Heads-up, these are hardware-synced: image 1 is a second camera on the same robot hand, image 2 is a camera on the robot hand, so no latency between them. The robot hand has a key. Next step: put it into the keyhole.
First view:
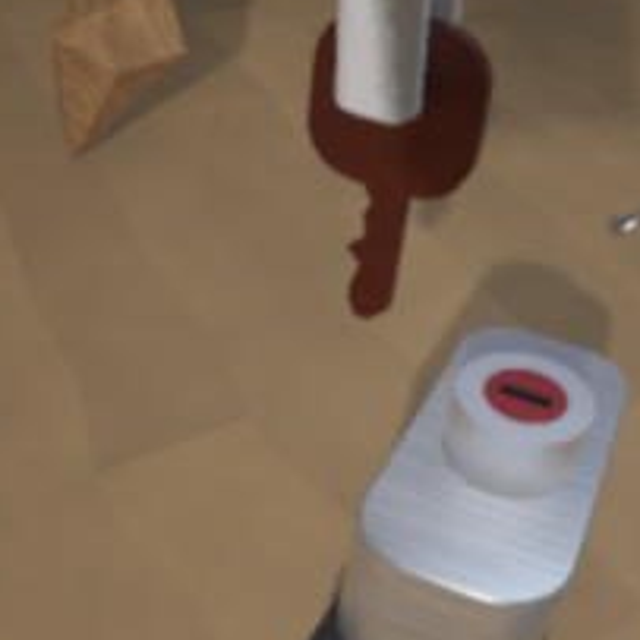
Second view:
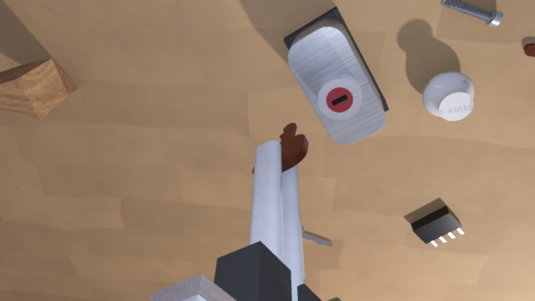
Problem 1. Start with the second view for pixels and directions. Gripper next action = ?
Shift the key 25 mm right and 18 mm to the near side. Then slide it straight in.
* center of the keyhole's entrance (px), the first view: [526, 395]
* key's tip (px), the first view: [363, 313]
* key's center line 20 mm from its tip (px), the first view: [380, 211]
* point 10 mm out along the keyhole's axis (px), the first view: [539, 347]
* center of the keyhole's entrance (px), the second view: [339, 100]
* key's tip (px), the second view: [290, 126]
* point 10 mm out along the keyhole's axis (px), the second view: [339, 106]
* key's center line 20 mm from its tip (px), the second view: [285, 140]
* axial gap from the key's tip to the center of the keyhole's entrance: 5 mm
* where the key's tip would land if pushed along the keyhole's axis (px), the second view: [290, 122]
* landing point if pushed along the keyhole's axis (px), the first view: [360, 335]

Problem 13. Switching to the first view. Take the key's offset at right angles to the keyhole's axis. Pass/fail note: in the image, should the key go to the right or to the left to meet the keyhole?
To the right
